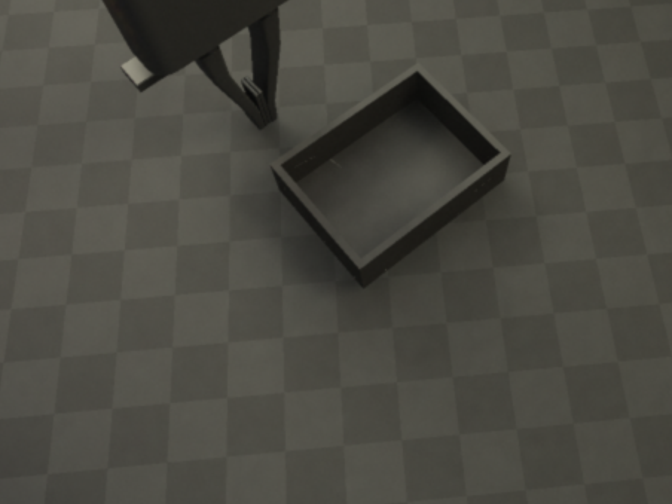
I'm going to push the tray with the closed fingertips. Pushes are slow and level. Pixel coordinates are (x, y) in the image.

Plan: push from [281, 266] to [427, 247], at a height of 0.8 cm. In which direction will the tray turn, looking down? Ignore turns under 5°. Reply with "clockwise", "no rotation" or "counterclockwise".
counterclockwise
